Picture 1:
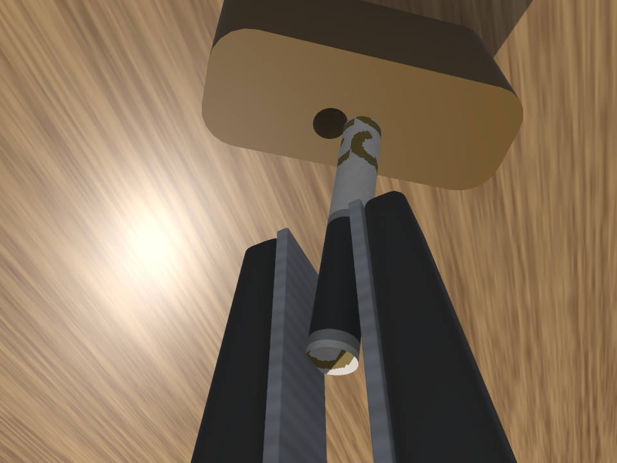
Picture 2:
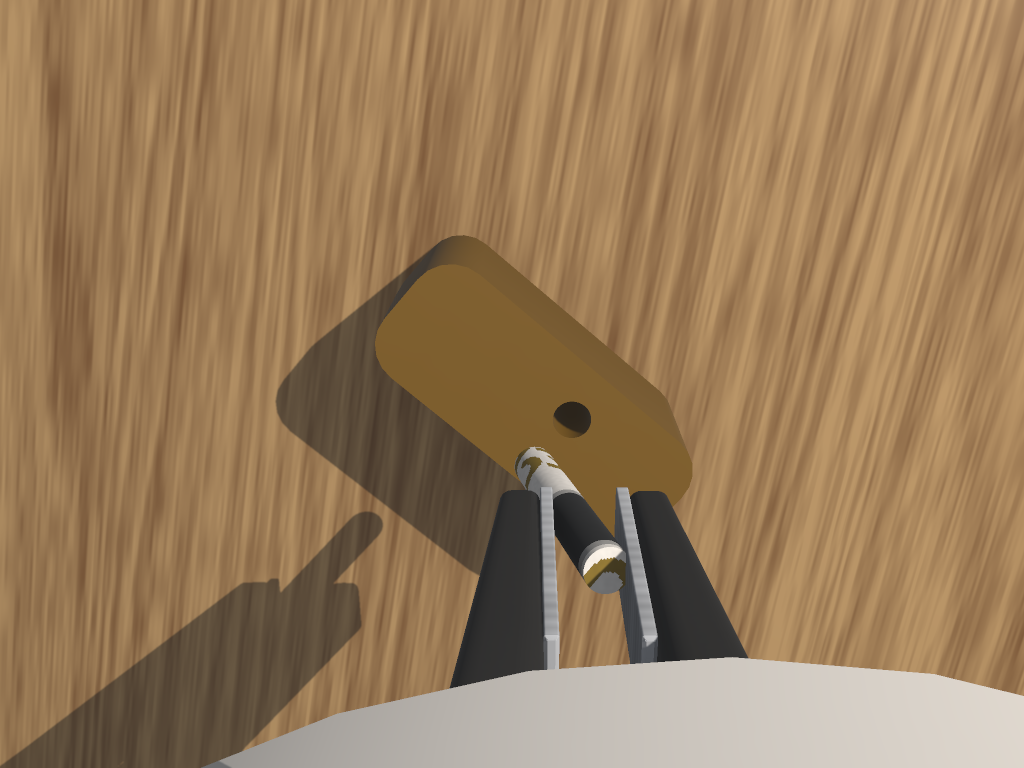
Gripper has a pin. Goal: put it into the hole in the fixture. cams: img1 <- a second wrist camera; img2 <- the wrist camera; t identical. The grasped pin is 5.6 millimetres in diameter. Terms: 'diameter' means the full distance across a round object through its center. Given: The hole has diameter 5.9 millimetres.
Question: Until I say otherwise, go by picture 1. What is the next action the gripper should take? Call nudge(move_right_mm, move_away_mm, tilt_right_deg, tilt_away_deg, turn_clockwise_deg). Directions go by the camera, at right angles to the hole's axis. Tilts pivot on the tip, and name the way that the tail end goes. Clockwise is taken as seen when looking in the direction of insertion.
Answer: nudge(-4.7, 4.5, 11, -6, 0)
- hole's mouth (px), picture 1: (330, 123)
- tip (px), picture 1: (362, 131)
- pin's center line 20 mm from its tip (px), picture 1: (348, 231)
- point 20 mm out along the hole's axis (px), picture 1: (337, 194)
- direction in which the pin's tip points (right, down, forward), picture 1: [0.15, -0.73, 0.66]
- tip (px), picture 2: (533, 465)
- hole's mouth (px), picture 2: (571, 419)
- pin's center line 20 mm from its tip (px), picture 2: (567, 513)
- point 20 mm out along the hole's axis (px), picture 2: (577, 467)
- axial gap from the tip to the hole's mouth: 11.8 mm
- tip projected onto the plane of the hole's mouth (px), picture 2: (533, 437)
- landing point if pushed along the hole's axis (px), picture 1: (355, 94)
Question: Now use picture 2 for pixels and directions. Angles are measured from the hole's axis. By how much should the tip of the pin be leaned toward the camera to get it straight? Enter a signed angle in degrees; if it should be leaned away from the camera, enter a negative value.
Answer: 2°
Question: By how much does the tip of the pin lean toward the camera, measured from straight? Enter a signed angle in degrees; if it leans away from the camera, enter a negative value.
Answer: -2°
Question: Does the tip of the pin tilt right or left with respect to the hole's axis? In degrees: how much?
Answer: 12 deg left
